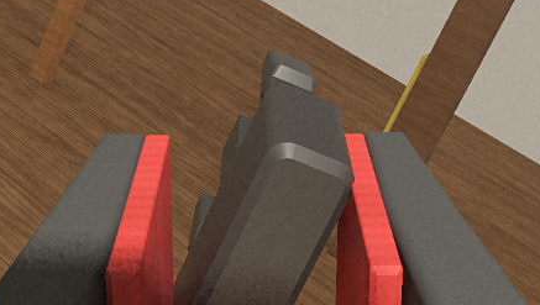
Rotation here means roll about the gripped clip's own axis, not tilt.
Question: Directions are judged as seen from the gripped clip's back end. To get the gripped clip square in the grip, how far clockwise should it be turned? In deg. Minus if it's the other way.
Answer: -24
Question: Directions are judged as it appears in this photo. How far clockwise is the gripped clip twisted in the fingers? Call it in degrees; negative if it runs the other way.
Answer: 24
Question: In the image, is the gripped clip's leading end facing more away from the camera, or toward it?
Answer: Away
